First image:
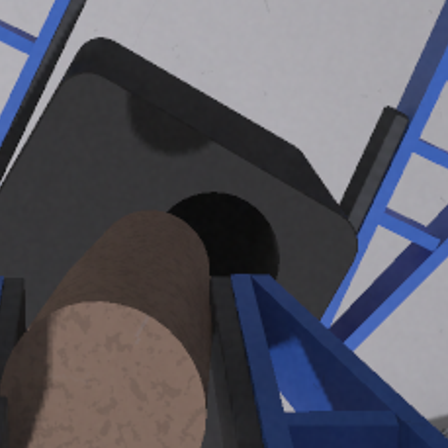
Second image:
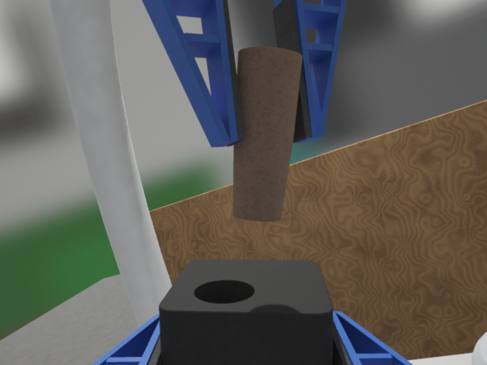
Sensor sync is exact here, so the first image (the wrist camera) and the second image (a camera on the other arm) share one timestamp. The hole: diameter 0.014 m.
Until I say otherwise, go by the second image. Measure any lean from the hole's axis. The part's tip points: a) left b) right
a
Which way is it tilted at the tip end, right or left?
left
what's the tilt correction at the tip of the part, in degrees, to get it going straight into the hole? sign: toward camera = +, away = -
-2°
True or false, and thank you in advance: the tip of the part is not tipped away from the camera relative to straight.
True
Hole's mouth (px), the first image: [214, 257]
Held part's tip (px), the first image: [151, 268]
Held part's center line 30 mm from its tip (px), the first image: [111, 378]
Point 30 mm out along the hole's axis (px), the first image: [233, 351]
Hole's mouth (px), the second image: [224, 290]
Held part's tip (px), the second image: [256, 217]
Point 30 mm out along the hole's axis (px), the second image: [221, 160]
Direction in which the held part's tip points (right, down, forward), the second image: [-0.08, 0.99, 0.08]
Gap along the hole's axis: 17 mm
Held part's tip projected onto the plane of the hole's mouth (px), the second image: [257, 290]
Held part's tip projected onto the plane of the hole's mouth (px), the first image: [151, 225]
